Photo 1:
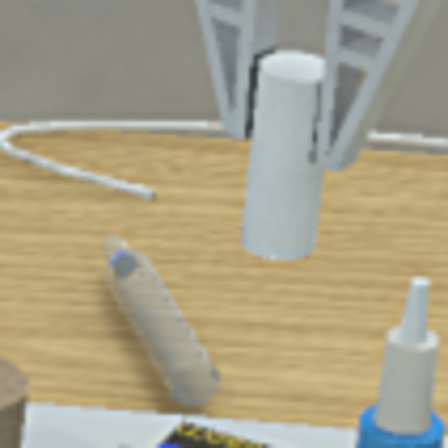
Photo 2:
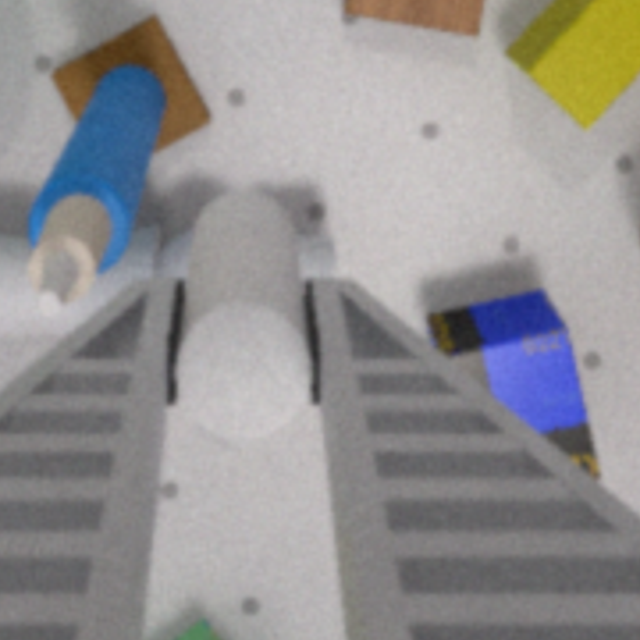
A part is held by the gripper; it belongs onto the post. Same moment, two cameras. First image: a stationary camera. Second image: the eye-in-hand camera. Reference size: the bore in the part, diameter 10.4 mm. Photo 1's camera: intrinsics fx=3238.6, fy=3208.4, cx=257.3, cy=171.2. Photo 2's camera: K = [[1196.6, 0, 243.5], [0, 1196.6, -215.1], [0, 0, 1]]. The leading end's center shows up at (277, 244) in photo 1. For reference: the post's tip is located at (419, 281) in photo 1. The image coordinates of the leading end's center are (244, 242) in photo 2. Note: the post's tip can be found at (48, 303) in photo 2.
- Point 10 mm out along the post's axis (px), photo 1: (426, 228)
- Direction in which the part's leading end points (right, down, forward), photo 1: [-0.10, 0.91, 0.40]
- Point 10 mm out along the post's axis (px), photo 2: (34, 339)
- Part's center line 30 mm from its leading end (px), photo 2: (243, 356)
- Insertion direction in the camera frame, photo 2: [0.00, 0.03, 1.00]
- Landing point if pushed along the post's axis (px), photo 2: (244, 238)
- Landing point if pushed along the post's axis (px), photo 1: (276, 250)
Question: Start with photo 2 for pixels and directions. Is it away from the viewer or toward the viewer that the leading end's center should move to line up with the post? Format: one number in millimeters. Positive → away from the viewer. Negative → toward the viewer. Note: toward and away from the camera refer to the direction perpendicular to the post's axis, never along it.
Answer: +12.8
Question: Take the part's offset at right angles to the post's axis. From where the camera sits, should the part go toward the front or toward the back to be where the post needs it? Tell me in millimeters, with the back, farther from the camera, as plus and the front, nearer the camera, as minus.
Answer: +12.8 mm
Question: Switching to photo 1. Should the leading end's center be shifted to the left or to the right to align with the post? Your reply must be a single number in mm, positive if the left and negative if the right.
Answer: -24.6
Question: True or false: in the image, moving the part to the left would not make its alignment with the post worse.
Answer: False
